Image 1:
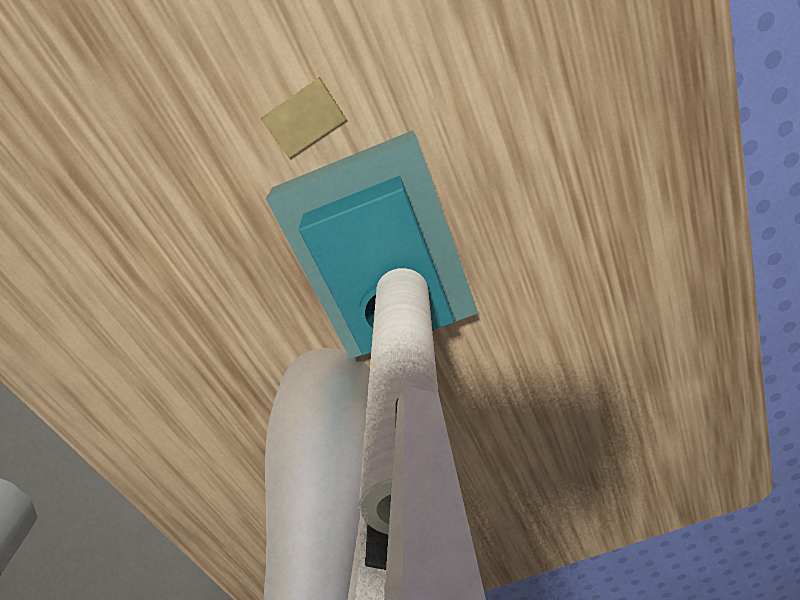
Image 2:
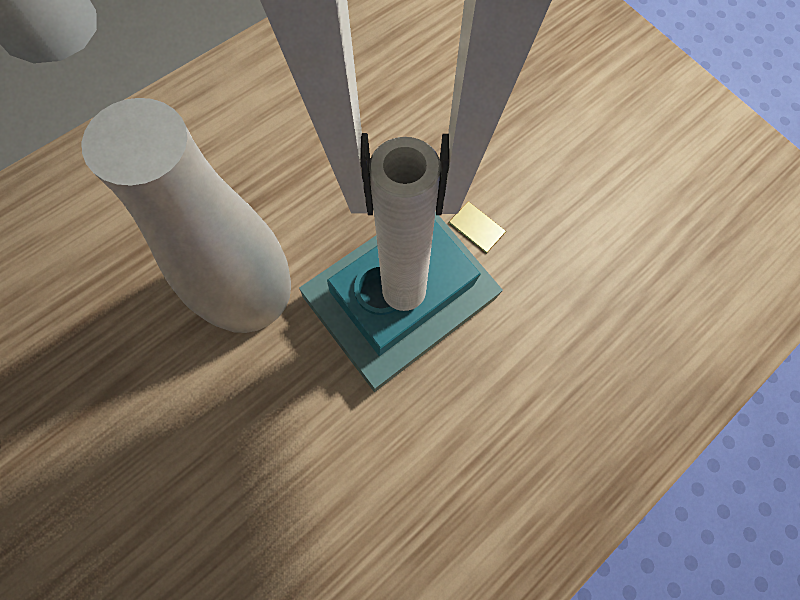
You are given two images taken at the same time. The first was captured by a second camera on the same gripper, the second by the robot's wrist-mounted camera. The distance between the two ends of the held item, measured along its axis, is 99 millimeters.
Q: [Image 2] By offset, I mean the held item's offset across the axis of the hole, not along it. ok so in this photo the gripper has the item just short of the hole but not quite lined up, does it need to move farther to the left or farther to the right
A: farther to the left
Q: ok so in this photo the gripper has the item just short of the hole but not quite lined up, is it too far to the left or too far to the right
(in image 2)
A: too far to the right
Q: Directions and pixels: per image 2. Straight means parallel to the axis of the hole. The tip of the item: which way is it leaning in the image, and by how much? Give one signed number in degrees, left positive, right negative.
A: -4°
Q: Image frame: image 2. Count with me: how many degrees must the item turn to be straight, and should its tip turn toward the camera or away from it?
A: 2 degrees, away from the camera.
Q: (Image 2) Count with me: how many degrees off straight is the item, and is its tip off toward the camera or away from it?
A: 2 degrees, toward the camera.
